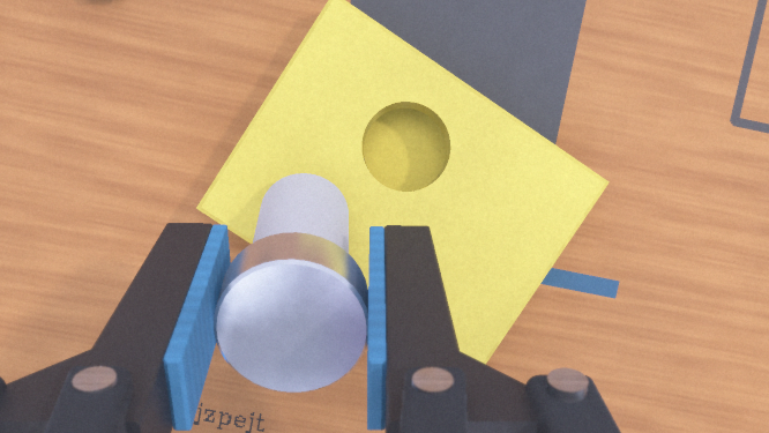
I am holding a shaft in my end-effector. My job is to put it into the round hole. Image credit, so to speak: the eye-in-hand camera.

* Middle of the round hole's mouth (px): (406, 146)
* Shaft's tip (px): (304, 214)
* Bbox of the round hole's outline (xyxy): [362, 101, 450, 191]
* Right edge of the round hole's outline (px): (450, 147)
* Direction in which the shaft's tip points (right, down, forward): [-0.07, -0.48, 0.87]
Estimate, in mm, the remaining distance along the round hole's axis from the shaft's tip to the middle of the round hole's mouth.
Unclear when looking along the axis: roughly 0 to 17 mm. A look from the side would help.
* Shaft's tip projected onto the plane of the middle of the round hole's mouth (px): (306, 214)
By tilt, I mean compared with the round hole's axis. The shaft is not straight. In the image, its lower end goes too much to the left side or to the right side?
left
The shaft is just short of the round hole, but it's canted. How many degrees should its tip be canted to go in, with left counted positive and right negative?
-2°
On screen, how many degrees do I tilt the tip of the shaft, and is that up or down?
22°, down
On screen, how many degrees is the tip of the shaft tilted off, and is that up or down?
22°, up
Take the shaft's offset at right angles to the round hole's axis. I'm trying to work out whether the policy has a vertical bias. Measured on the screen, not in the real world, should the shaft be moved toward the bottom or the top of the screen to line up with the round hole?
Top
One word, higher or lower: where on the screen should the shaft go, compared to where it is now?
higher
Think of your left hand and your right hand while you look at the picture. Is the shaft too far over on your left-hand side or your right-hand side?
It's too far over on the left-hand side.
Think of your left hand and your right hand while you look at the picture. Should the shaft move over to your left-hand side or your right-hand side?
It should move over to the right-hand side.
